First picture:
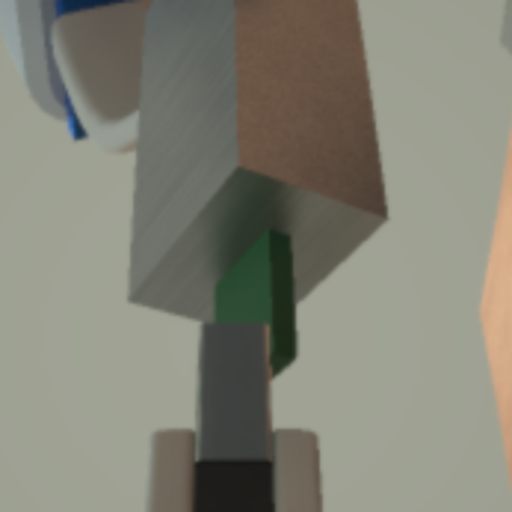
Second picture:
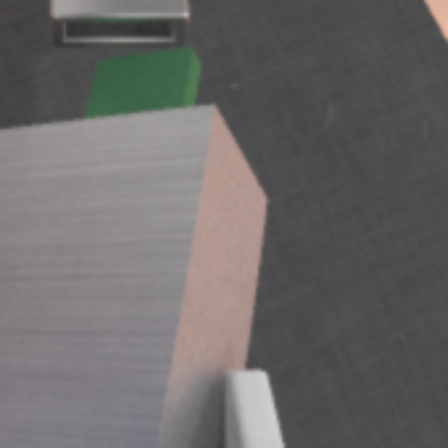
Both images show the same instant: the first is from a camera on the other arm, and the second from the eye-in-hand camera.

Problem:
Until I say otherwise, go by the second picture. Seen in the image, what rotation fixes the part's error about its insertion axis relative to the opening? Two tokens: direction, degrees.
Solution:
clockwise 28
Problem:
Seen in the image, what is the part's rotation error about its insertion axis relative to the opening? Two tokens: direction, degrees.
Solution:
anticlockwise 28
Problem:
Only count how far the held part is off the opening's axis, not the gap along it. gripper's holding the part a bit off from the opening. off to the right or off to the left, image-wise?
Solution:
to the right
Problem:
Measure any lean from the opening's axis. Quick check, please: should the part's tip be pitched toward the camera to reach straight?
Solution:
Yes
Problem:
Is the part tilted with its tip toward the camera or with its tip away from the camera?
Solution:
It's tilted 2° with its tip away from the camera.
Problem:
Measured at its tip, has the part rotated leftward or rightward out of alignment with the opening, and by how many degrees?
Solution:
Rightward, 13°
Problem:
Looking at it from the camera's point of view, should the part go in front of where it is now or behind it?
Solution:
front
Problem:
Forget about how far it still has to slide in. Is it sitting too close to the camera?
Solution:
No
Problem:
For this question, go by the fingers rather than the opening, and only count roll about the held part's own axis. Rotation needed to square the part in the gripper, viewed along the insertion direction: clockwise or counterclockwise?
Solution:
Clockwise
